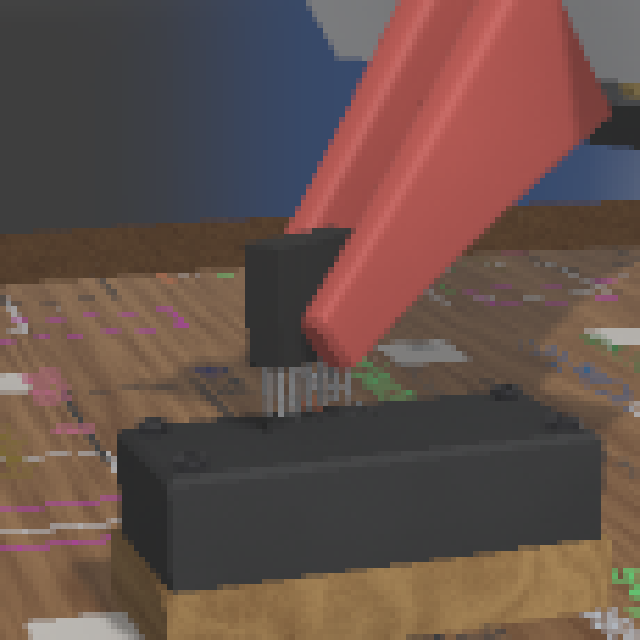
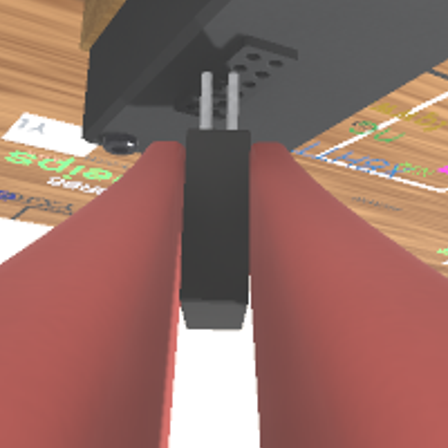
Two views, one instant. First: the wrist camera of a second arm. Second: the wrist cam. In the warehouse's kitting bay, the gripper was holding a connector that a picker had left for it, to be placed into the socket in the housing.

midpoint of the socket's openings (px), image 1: (321, 414)
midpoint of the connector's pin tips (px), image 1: (308, 404)
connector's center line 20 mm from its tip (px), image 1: (305, 294)
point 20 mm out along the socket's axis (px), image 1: (320, 304)
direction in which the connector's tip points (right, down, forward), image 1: [0.02, 0.94, 0.33]
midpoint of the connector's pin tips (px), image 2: (219, 103)
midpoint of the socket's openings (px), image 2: (231, 87)
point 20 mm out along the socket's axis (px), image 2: (230, 221)
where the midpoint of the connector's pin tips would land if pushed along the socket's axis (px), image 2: (220, 92)
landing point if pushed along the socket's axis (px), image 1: (308, 414)
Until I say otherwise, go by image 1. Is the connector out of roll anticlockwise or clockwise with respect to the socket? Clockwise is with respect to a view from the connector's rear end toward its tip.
anticlockwise
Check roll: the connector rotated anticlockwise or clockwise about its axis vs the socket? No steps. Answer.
anticlockwise
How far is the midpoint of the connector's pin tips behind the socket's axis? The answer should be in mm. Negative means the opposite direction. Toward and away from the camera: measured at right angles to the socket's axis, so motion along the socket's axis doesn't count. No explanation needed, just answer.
0.0
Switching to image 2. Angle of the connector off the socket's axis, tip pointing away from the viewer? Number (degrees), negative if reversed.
-1
